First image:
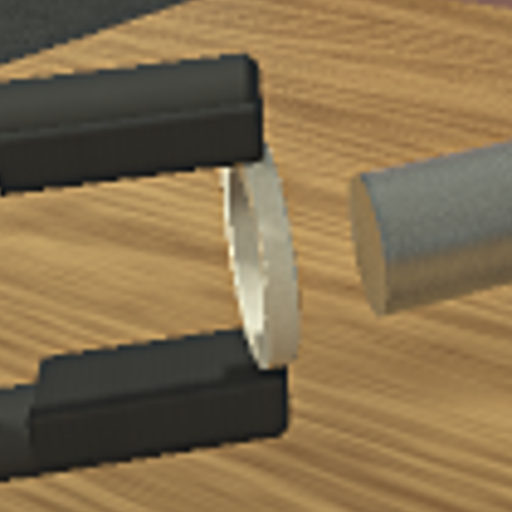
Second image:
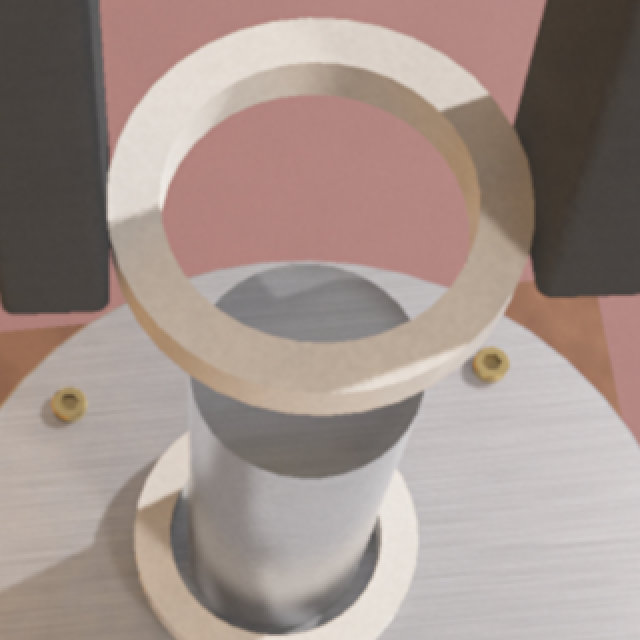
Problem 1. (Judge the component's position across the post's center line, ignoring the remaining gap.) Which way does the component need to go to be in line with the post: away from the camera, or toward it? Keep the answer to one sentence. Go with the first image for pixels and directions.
It needs to go toward the camera.

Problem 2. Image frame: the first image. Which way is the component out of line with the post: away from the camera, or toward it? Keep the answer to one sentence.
It is out of line away from the camera.

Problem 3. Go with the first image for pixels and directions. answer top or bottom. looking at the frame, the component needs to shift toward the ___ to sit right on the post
bottom
